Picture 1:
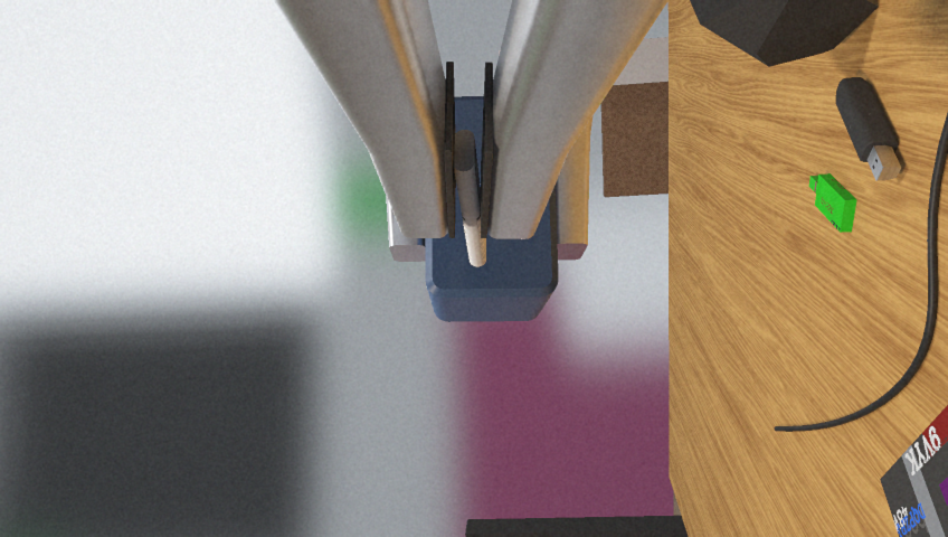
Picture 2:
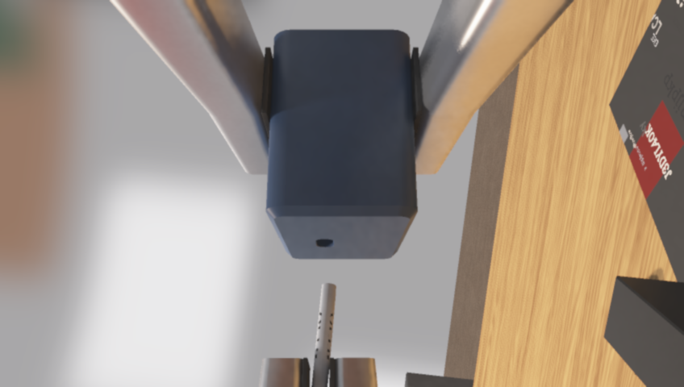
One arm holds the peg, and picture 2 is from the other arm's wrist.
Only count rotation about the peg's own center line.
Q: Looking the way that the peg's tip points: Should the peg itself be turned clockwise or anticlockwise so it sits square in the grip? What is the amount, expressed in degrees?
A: 0 degrees

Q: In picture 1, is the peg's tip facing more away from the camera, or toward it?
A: Away
